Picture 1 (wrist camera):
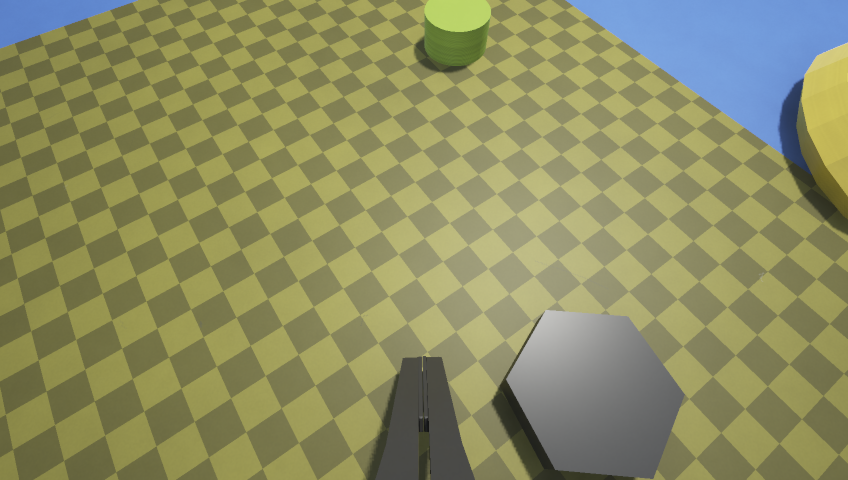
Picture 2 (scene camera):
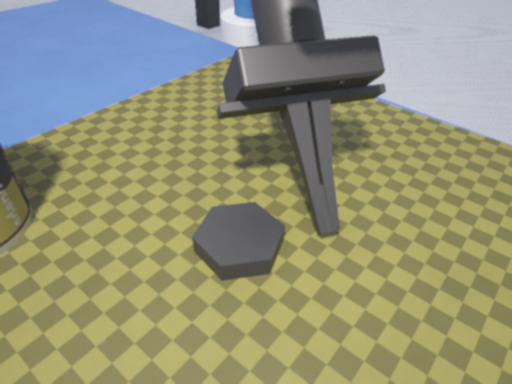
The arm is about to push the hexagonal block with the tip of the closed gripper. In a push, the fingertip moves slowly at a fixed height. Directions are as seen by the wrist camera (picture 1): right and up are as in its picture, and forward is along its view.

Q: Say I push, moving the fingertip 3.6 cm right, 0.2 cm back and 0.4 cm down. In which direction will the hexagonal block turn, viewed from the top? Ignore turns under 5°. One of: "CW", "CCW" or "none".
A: none

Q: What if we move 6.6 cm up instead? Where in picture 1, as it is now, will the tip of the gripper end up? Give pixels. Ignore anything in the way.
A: [422, 173]
